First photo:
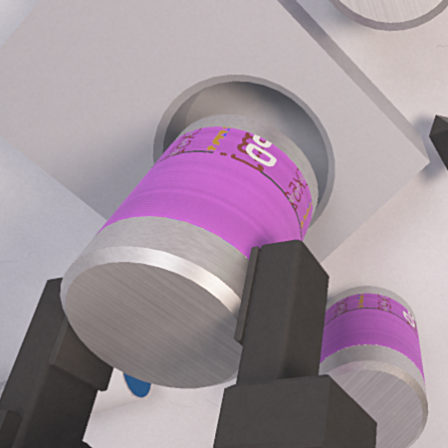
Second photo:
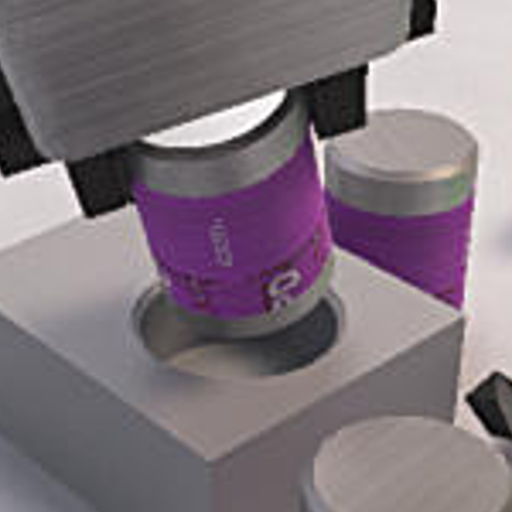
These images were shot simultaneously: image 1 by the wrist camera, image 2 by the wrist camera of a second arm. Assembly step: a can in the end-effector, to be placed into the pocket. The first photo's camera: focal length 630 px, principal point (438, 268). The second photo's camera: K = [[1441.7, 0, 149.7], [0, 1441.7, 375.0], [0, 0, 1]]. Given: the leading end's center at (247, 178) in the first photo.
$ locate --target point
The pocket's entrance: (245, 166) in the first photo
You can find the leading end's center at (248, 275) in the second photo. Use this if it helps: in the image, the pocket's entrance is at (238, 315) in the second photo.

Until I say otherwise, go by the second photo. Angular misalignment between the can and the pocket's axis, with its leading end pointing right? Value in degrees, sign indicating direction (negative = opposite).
10

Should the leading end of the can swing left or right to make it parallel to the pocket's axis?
left

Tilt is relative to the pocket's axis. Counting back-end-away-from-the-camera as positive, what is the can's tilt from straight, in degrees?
-16 degrees

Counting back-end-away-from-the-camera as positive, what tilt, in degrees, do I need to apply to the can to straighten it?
16 degrees

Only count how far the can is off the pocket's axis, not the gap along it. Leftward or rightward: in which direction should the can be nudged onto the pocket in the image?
Leftward

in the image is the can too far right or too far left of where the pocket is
too far right

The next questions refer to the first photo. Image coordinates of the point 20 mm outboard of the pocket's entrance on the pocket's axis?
(231, 186)

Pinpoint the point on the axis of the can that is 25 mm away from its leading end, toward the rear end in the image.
(214, 233)

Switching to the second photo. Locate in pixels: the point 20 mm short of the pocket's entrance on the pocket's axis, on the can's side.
(238, 241)

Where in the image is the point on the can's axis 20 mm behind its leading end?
(233, 215)

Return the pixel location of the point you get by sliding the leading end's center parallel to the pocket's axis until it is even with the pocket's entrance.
(248, 317)

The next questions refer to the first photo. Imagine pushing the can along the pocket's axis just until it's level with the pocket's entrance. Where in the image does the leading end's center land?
(254, 167)

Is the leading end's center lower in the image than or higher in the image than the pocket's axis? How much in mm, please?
lower, 1 mm
